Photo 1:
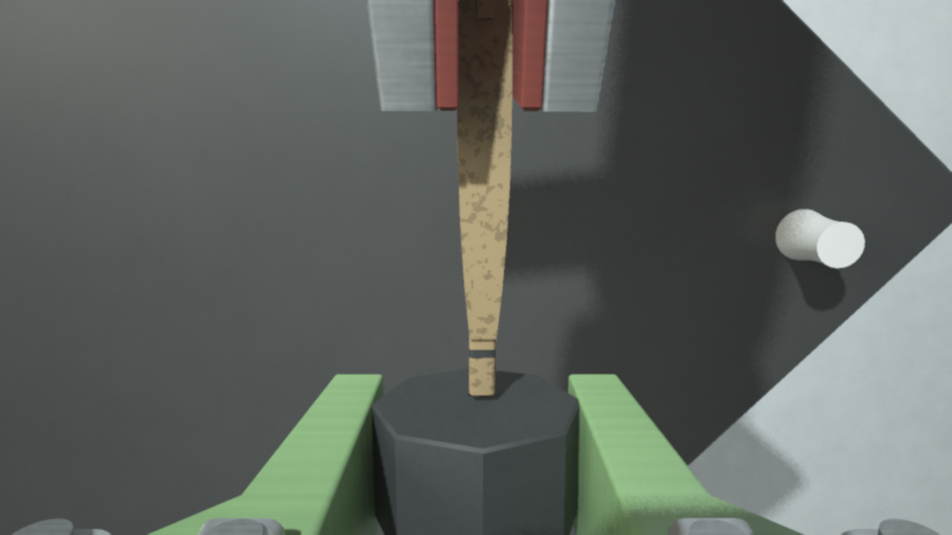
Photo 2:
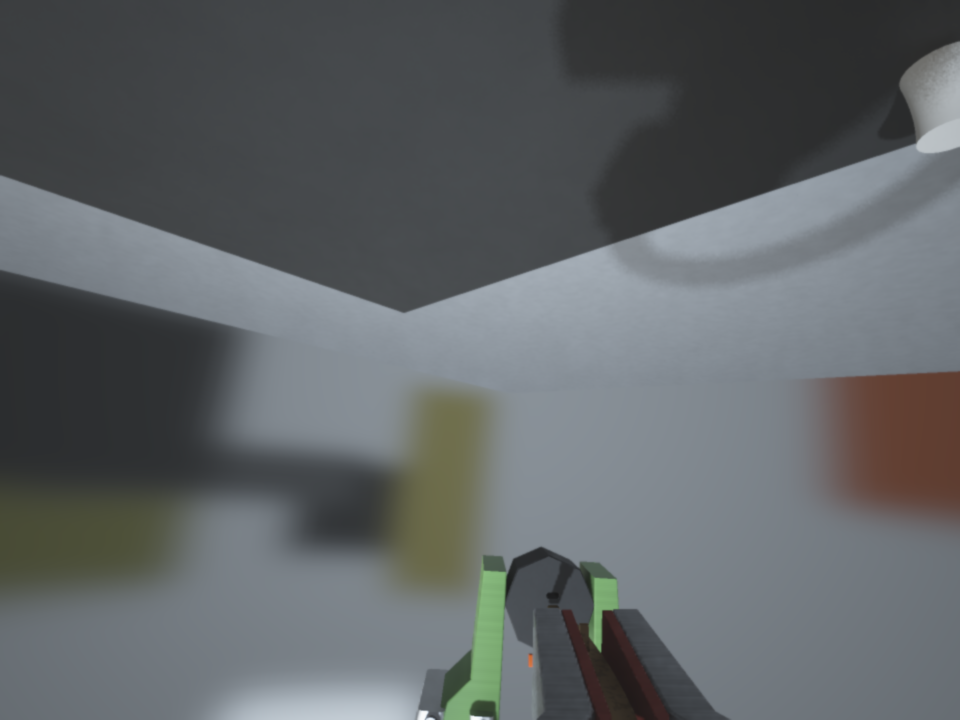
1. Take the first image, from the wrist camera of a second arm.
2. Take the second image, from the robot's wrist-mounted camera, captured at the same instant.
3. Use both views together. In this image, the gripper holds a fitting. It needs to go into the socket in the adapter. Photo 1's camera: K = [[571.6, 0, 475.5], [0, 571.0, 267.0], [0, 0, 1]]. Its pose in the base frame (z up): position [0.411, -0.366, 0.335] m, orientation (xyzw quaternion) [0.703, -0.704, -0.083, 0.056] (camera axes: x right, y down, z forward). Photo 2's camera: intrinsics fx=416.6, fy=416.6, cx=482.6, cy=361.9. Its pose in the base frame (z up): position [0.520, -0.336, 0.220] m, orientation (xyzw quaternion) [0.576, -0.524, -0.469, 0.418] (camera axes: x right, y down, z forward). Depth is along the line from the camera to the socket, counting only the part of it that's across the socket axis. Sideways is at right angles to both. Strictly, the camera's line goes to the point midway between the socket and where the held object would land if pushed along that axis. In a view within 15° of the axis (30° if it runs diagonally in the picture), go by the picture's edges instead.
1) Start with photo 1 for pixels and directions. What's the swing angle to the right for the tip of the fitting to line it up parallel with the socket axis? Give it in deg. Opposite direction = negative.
0
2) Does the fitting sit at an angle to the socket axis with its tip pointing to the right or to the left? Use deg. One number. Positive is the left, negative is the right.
0
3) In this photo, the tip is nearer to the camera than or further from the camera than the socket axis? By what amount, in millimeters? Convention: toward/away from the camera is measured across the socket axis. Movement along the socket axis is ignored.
nearer, 2.9 mm
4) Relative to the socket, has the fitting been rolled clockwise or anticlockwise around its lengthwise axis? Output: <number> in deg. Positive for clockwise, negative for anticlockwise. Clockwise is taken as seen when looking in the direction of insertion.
0
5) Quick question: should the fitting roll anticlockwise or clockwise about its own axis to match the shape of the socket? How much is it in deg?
0°
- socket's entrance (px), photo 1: [482, 394]
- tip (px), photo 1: [482, 393]
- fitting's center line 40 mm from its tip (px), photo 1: [483, 82]
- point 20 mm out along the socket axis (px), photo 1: [482, 251]
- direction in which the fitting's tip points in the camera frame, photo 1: [0.00, 0.99, 0.15]
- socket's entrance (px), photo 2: [552, 595]
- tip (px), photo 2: [553, 607]
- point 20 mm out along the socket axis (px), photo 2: [566, 617]
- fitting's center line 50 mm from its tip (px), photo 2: [601, 689]
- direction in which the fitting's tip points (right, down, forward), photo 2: [-0.02, 0.25, 0.97]
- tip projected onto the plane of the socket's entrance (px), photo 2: [552, 606]
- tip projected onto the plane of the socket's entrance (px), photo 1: [482, 402]
